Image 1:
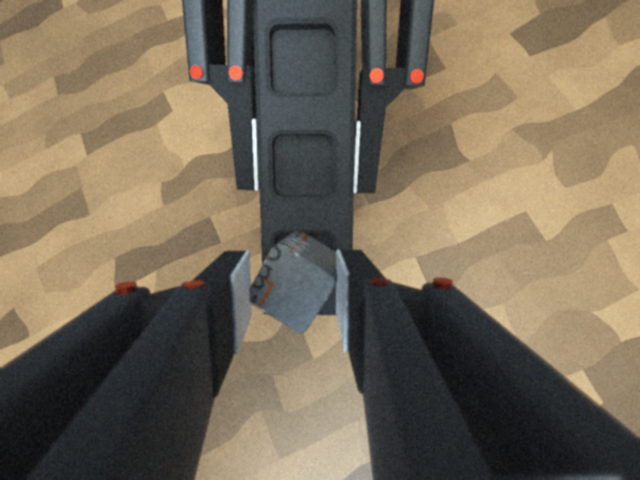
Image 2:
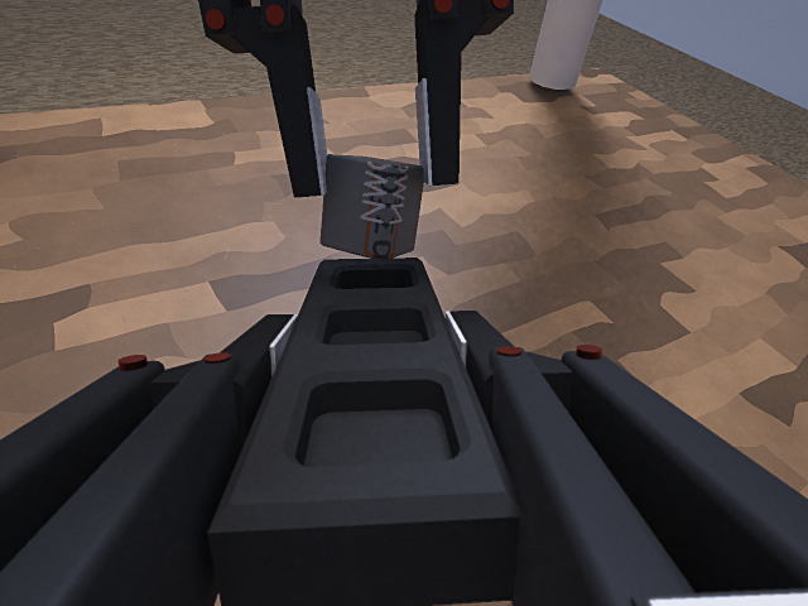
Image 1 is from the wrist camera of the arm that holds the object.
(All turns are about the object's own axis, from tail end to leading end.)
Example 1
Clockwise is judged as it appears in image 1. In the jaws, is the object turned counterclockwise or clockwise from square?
clockwise

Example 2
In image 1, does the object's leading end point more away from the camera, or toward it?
away

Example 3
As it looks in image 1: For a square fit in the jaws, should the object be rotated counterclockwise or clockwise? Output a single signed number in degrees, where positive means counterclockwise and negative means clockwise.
+30.2
